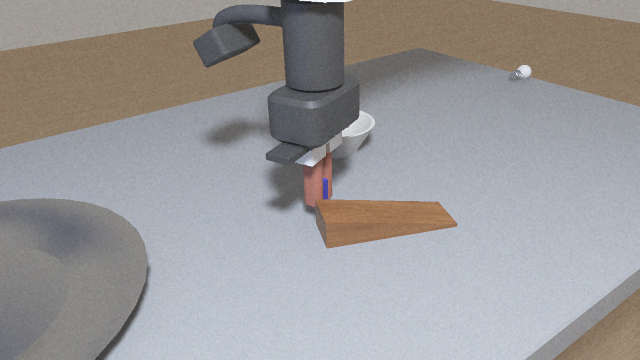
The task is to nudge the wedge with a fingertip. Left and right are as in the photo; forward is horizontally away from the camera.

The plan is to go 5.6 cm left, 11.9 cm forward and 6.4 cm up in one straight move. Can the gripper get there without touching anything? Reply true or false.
true
